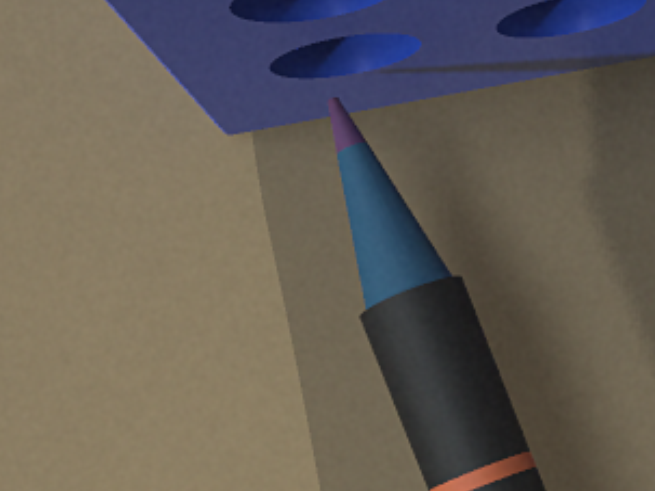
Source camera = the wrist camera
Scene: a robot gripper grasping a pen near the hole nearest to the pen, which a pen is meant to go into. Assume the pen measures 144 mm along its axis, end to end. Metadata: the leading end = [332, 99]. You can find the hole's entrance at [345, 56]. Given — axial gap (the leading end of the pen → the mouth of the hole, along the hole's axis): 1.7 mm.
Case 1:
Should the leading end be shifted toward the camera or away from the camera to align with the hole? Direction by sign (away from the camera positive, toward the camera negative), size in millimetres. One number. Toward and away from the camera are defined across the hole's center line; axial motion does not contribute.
-3.4
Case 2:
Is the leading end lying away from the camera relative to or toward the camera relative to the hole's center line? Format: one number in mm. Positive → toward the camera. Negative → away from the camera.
-3.4
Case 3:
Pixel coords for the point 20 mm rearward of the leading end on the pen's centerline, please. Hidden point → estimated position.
[445, 384]
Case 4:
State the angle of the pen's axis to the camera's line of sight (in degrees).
76°
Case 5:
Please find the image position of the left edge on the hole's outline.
[269, 69]
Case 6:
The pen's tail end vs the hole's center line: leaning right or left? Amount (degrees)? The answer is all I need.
right, 11°
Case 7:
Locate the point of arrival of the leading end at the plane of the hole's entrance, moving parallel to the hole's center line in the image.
[327, 72]
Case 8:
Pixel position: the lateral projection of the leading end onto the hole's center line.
[350, 83]
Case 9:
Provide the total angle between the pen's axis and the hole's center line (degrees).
11°
